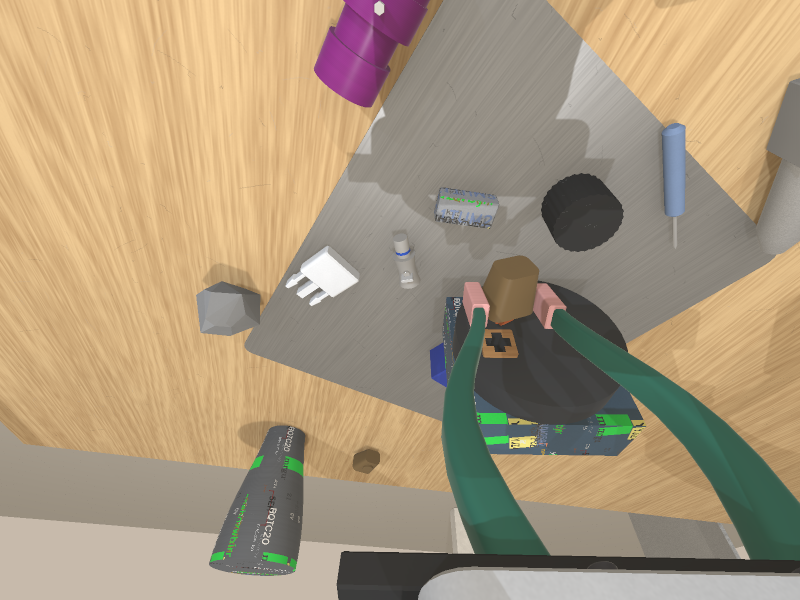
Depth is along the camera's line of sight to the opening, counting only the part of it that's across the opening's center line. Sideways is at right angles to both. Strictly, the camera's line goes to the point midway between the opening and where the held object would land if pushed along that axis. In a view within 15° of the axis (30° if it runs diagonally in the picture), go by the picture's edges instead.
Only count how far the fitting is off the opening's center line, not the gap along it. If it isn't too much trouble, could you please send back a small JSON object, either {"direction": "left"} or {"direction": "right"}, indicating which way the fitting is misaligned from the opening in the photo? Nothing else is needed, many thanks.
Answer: {"direction": "left"}
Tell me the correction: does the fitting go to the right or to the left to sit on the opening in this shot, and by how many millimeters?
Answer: To the right, 2 millimeters
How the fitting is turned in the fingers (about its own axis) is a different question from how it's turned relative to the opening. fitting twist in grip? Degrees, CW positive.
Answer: -19.9°
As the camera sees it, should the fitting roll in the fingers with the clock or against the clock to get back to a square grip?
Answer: with the clock
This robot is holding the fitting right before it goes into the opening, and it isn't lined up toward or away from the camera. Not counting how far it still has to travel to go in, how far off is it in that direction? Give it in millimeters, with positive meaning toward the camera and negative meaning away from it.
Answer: -2 mm
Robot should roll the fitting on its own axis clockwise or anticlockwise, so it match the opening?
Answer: clockwise
